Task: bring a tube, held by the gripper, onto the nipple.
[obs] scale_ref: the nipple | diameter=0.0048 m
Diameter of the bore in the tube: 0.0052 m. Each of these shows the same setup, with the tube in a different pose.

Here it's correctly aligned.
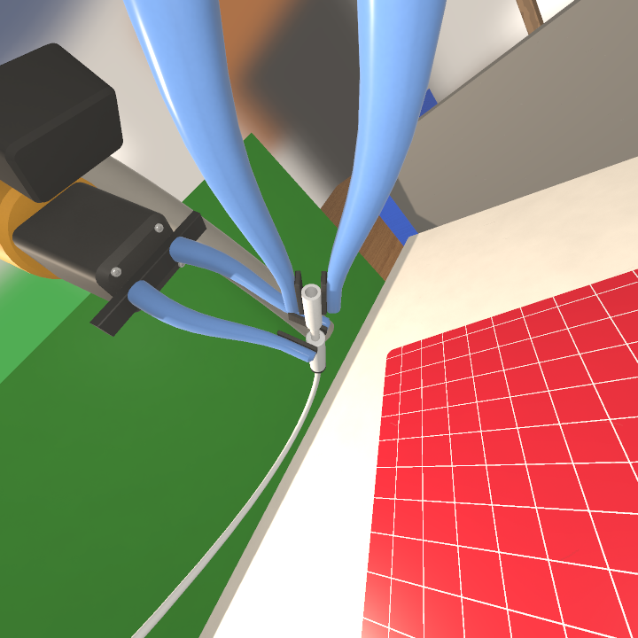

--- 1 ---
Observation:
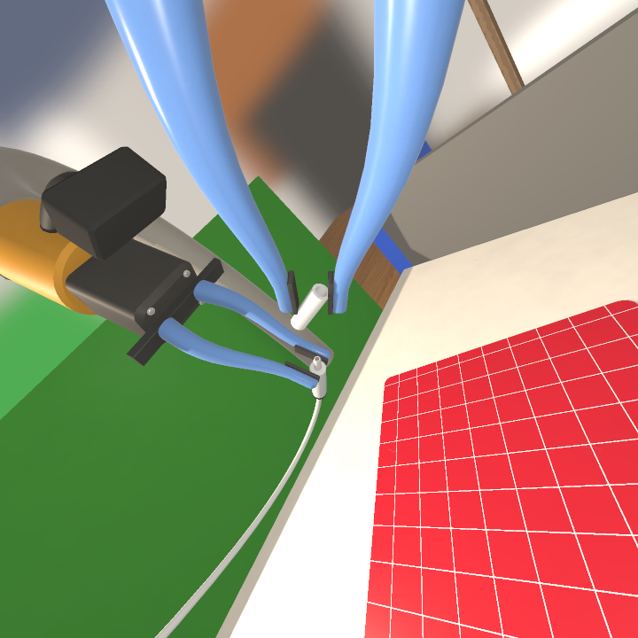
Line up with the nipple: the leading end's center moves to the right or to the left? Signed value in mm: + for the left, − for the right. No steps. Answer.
-7.7

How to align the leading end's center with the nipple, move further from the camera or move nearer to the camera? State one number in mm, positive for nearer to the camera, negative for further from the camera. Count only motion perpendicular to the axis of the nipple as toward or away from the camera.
1.9

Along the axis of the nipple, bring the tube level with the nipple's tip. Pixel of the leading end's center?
(303, 357)

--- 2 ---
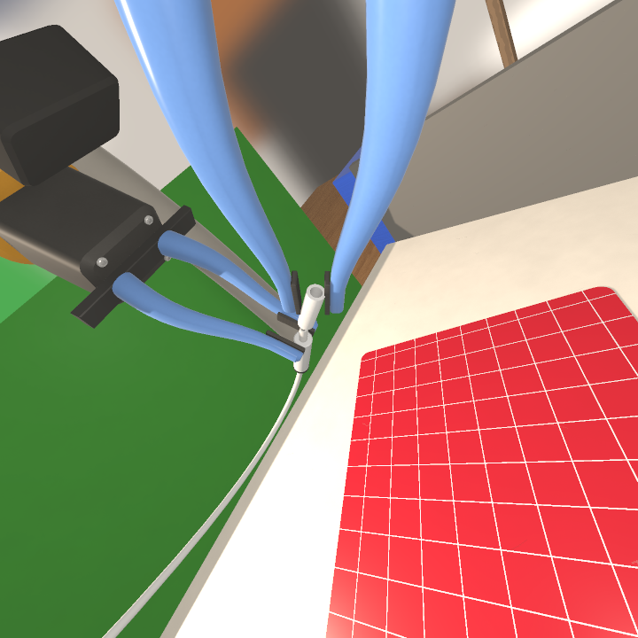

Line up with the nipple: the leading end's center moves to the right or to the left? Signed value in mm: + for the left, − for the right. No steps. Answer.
0.7

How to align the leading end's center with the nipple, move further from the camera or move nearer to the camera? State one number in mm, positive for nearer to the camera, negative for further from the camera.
-1.6

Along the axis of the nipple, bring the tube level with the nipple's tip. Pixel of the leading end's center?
(305, 331)

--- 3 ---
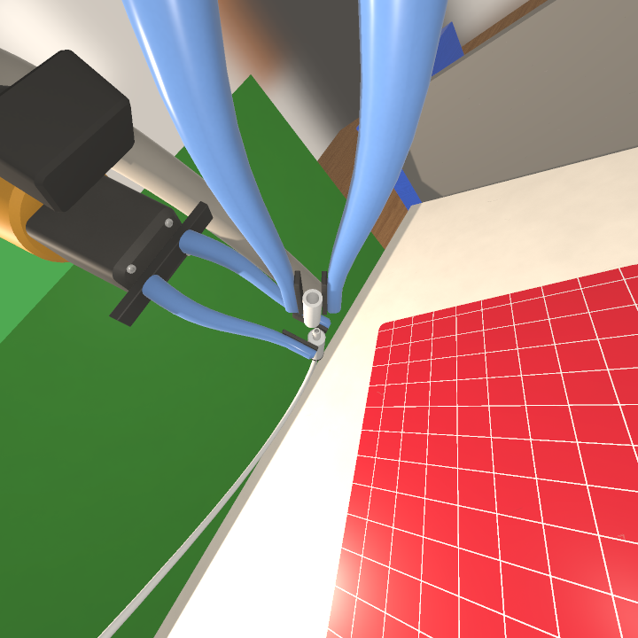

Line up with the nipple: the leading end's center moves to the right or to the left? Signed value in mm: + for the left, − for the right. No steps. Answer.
-2.4

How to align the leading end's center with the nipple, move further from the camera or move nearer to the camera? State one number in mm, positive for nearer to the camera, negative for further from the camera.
-0.4

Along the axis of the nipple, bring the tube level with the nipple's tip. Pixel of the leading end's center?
(312, 331)

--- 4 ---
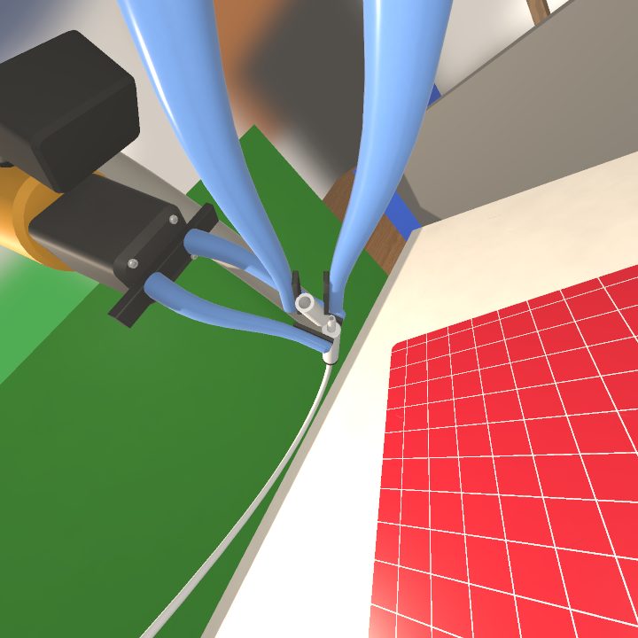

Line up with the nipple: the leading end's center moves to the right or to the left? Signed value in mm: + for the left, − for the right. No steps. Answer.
-4.8

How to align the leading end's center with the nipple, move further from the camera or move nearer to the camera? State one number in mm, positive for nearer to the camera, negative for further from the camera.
-1.7

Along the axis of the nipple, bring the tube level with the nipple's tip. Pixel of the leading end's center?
(321, 321)
